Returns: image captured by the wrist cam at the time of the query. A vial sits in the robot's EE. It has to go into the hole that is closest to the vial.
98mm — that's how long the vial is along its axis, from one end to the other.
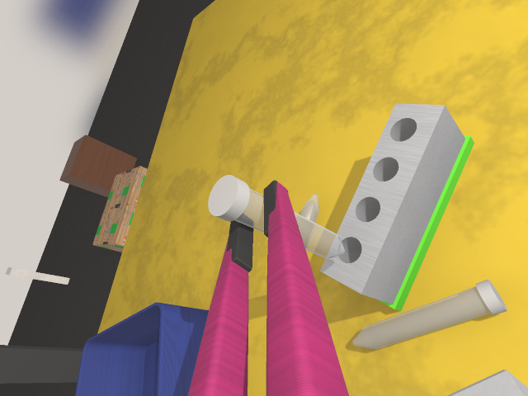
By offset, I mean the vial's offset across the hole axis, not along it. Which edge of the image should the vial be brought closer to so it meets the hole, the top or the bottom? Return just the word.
top
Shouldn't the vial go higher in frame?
Yes
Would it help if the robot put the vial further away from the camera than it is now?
Yes
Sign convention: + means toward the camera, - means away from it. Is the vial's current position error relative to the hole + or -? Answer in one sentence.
The error is +.
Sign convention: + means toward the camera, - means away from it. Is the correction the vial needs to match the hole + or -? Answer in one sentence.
The correction is -.
